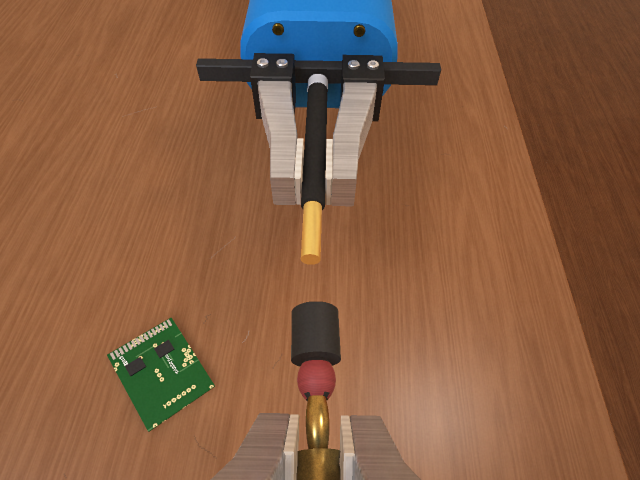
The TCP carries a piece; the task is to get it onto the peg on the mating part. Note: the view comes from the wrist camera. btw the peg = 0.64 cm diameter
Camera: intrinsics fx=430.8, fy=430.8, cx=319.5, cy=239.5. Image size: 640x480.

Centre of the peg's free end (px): (310, 259)
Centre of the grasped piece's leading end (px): (314, 311)
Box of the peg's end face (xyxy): [300, 254, 320, 264]
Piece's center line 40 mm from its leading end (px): (318, 458)
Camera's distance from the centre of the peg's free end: 13.8 cm
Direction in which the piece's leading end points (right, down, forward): [-0.03, -0.83, 0.56]
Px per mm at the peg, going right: 3.1
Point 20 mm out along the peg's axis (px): (308, 317)
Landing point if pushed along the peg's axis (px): (316, 263)
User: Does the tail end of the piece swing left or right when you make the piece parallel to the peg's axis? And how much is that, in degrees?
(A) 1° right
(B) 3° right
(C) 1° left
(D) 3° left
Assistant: D
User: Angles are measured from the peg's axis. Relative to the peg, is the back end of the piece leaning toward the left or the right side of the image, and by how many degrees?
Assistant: Toward the right side, 3 degrees
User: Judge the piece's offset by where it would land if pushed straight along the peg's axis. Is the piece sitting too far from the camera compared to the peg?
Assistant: Yes
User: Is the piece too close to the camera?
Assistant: No.
